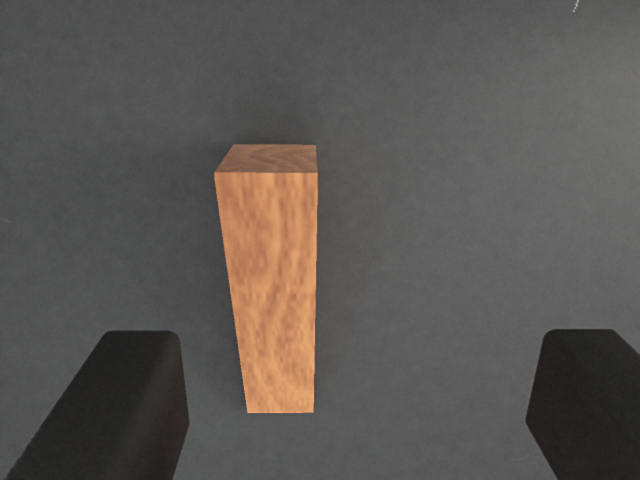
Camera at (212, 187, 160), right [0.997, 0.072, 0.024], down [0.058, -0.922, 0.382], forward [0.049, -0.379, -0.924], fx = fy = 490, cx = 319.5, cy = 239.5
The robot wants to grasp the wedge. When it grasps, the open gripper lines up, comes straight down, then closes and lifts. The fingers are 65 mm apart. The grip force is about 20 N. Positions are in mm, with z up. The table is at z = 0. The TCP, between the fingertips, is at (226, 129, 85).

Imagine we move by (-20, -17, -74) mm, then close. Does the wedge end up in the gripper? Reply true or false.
true
